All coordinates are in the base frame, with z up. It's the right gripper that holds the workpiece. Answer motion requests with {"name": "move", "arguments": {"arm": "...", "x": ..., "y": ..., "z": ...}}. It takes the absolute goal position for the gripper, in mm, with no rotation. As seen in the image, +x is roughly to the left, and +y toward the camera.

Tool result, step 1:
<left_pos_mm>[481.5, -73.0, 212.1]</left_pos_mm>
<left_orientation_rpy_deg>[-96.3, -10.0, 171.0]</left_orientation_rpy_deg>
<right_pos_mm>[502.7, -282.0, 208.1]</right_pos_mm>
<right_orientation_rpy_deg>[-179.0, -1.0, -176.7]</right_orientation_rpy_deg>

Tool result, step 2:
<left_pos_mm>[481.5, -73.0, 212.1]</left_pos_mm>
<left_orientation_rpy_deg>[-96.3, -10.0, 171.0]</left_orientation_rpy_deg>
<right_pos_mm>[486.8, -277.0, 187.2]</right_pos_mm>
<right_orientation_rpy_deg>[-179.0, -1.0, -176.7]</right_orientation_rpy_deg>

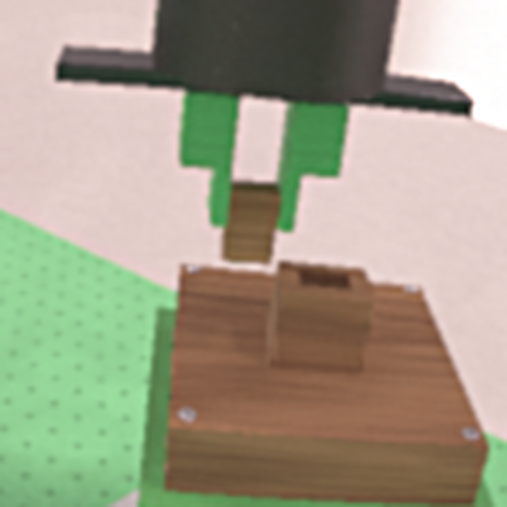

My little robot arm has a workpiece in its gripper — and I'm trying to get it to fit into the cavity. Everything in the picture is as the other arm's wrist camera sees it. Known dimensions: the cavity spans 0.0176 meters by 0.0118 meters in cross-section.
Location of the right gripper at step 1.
[502.7, -282.0, 208.1]
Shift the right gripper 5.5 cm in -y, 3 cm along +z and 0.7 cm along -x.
{"name": "move", "arguments": {"arm": "right", "x": 479.8, "y": -332.0, "z": 217.2}}
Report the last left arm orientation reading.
[-96.3, -10.0, 171.0]
